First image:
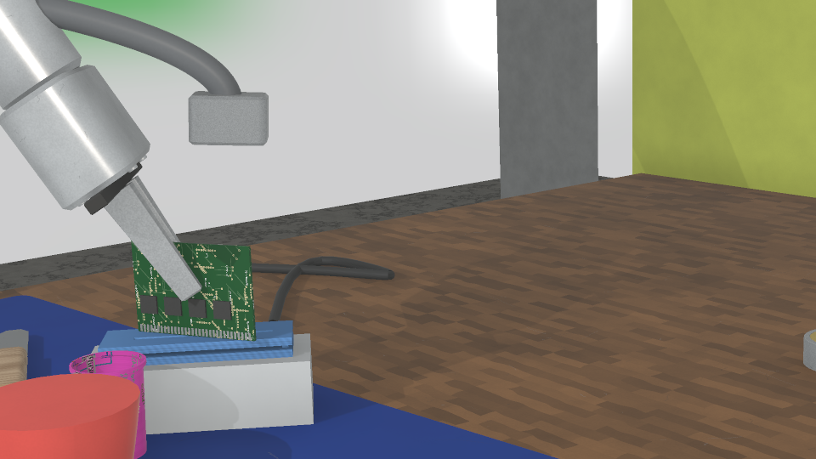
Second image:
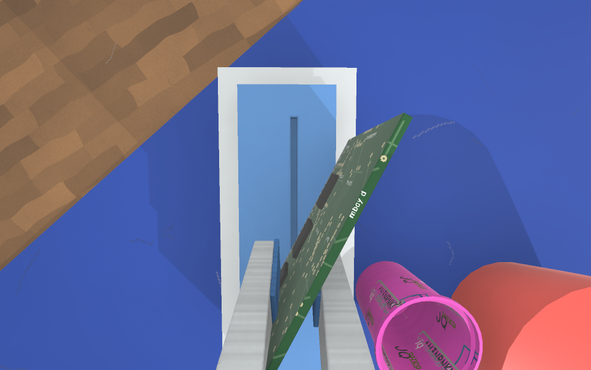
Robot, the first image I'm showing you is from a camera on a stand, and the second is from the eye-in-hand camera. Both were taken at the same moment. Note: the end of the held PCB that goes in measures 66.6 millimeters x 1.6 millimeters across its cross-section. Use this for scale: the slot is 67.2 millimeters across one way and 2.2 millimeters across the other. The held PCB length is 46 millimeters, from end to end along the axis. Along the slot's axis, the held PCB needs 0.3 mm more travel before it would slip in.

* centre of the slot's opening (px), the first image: [203, 334]
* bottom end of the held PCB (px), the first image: [196, 335]
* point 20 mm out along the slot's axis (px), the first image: [200, 295]
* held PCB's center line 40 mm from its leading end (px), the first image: [190, 256]
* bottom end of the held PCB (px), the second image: [301, 235]
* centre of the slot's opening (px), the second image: [293, 224]
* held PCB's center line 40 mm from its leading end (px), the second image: [305, 288]
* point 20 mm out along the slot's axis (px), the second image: [294, 240]
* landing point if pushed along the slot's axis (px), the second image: [301, 235]
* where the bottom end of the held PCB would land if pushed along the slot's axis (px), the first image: [196, 336]
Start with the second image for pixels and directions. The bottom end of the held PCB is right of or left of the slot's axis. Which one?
right
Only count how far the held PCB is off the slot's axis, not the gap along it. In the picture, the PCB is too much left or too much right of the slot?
Too much right
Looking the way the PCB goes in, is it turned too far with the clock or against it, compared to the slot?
With it
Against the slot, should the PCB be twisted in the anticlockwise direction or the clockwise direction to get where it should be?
anticlockwise
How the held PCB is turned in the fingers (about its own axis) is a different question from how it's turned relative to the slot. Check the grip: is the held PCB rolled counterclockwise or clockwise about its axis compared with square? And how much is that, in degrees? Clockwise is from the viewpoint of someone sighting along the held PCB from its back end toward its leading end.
clockwise, 27 degrees
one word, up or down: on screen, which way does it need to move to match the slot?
up
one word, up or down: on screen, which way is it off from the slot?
down
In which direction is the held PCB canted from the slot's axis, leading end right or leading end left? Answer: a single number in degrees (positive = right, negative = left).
1
